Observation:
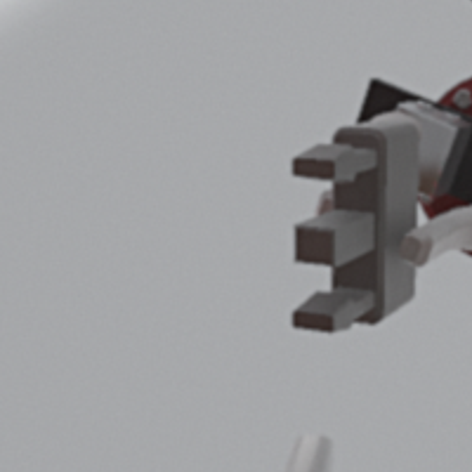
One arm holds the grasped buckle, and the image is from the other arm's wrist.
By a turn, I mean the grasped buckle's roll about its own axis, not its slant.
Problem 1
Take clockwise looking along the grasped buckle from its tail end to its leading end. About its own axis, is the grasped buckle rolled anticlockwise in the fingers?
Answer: no
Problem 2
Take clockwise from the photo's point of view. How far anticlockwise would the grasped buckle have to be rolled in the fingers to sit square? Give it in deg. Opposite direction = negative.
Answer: -19.0
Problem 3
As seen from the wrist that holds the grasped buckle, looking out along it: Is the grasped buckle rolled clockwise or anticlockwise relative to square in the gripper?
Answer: clockwise
